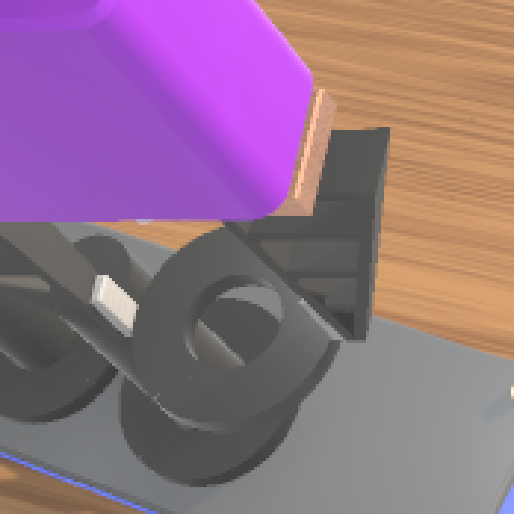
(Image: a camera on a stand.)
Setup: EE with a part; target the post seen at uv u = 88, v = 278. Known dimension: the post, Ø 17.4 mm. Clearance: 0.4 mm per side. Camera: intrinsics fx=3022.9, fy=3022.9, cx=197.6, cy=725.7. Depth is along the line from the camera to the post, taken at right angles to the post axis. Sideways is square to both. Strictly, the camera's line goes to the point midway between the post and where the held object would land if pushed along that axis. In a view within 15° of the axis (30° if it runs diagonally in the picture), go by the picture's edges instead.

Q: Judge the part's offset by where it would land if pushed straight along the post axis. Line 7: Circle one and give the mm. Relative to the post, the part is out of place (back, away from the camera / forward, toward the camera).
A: Forward, toward the camera, 35.8 mm
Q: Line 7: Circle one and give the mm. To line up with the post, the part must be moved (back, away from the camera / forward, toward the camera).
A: Back, away from the camera, 35.8 mm
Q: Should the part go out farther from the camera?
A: Yes
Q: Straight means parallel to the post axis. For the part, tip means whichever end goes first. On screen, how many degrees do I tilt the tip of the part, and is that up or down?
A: 3.0°, up
